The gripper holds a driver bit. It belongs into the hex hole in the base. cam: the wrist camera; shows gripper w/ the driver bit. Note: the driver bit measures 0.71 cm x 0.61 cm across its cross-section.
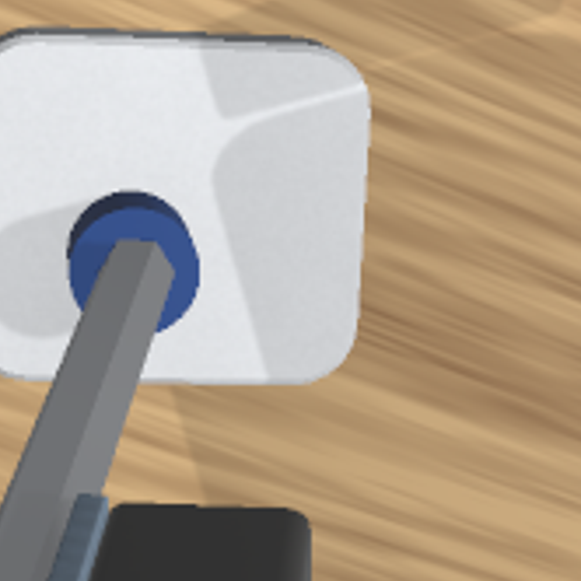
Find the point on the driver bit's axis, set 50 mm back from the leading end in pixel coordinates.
[36, 539]
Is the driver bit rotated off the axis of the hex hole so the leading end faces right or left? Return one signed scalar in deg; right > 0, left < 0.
+12
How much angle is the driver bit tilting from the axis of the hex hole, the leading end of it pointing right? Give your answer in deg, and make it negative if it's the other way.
+12
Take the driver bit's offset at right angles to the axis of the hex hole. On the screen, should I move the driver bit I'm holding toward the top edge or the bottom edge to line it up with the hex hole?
bottom
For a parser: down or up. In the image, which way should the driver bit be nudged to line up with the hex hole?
down
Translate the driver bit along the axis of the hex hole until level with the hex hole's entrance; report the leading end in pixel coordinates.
[136, 263]
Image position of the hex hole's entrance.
[134, 273]
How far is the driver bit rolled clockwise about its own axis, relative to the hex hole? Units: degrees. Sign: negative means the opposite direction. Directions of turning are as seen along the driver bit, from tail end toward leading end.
-3
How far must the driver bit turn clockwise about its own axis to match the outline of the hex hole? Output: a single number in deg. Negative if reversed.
+3
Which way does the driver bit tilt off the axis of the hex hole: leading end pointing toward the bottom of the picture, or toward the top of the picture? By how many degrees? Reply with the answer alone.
Up, 10 degrees
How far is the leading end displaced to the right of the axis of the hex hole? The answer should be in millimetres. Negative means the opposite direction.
0
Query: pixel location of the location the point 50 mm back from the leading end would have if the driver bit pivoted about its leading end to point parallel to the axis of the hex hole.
[179, 426]
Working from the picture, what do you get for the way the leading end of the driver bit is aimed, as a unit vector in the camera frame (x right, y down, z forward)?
[0.02, -0.35, 0.94]
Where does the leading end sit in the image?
[138, 269]
